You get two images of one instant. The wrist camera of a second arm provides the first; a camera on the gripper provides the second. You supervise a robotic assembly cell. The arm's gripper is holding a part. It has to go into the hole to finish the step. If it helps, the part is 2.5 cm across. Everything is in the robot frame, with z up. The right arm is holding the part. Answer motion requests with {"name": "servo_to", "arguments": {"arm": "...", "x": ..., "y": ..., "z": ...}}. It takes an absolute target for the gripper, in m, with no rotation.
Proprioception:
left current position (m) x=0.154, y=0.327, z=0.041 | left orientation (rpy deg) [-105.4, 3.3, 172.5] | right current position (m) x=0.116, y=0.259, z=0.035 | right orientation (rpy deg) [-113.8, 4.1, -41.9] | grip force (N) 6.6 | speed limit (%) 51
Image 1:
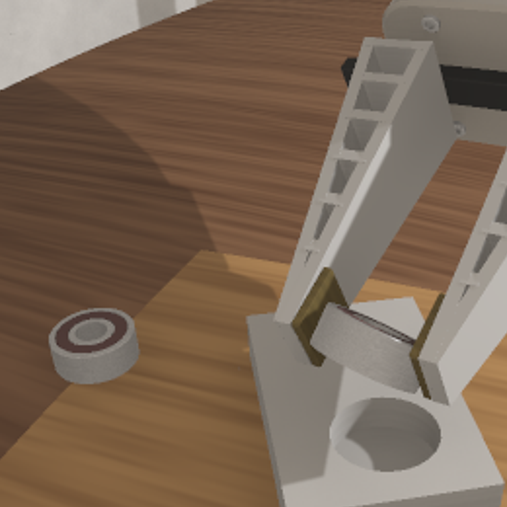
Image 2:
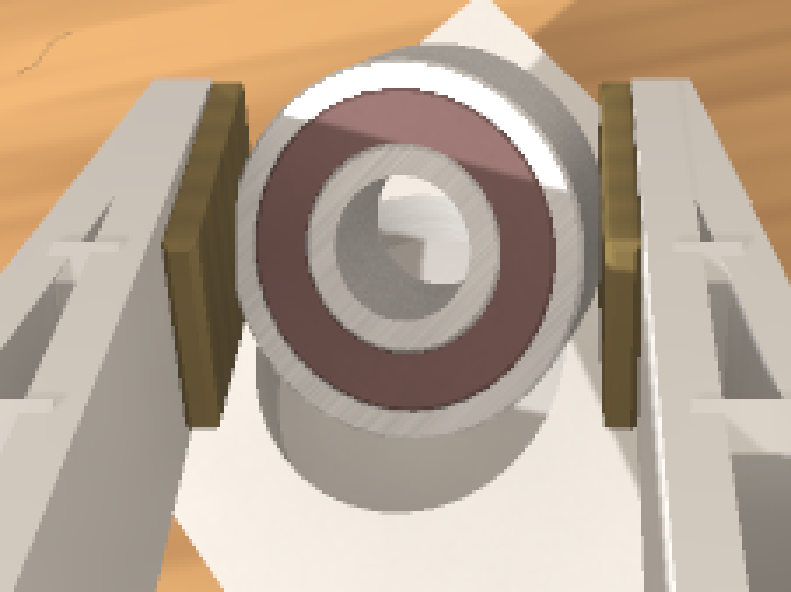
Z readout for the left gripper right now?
0.041 m

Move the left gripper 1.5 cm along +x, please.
{"name": "servo_to", "arguments": {"arm": "left", "x": 0.169, "y": 0.327, "z": 0.041}}

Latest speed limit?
51%
